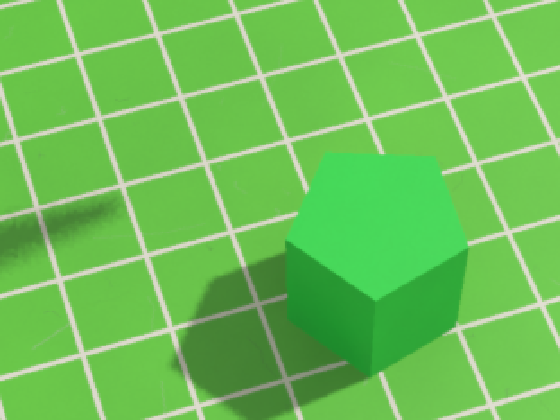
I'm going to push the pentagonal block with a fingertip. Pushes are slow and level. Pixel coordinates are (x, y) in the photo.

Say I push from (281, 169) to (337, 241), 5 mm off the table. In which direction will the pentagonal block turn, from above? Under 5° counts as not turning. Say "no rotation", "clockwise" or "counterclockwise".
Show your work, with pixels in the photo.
In the photo, it goes mostly down.
The center of mass is at (375, 260). Projected to the push's height, it's at (373, 289).
The push's line passes through the center of mass.
Pushing down, through the center of mass, slides it with almost no turn.
Answer: no rotation
